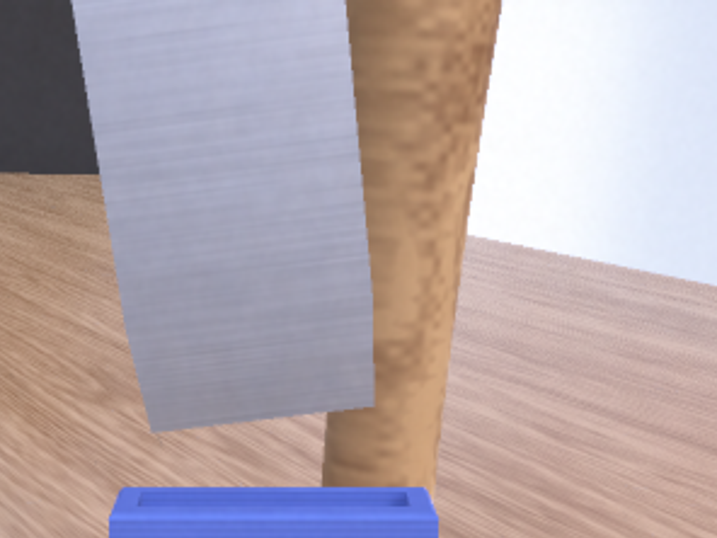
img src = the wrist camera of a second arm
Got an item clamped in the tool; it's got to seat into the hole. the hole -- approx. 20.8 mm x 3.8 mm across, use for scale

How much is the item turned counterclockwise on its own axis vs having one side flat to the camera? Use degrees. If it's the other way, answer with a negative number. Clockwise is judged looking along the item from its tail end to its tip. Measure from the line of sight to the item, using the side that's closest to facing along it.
-2
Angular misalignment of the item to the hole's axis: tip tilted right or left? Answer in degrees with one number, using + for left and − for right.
-7
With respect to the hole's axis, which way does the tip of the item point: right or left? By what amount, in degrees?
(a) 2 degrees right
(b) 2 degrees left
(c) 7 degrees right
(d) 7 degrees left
c
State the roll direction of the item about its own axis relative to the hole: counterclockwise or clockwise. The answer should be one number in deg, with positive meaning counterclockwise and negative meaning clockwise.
0
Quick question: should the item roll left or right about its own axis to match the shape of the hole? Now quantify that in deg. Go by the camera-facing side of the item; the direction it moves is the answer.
0 degrees
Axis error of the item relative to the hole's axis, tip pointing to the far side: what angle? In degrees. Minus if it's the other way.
+1
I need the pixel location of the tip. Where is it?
(262, 418)
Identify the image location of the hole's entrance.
(273, 499)
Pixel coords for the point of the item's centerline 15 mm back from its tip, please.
(236, 216)
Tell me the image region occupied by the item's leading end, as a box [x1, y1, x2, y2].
[153, 404, 372, 433]
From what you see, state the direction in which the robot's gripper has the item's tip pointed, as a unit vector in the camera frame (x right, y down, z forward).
[0.12, 0.92, 0.36]
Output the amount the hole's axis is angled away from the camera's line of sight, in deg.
73
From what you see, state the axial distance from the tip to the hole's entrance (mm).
6.2
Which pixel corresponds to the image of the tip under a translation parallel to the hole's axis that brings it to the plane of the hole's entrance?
(262, 497)
